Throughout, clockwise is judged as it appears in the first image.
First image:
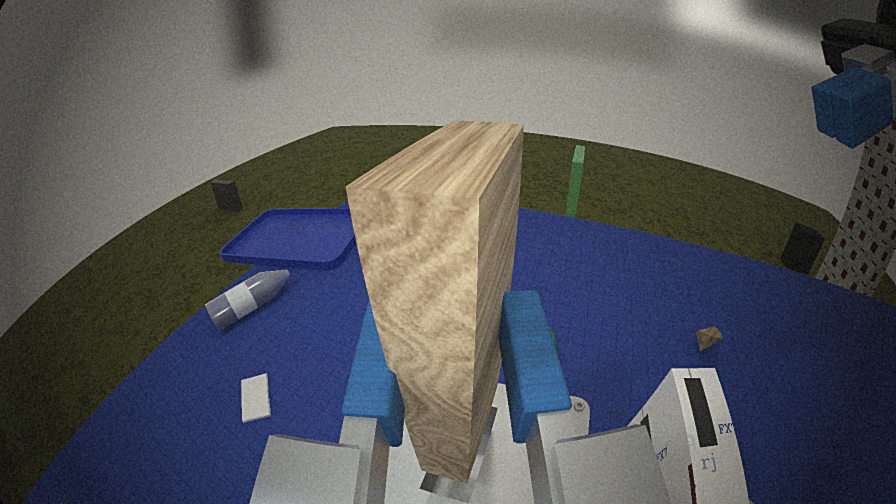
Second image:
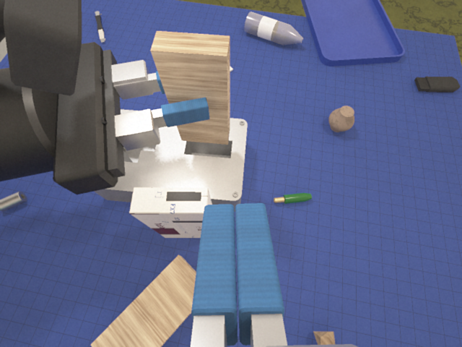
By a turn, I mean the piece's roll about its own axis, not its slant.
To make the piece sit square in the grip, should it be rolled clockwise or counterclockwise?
counterclockwise

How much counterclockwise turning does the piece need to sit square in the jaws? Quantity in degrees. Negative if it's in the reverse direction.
19
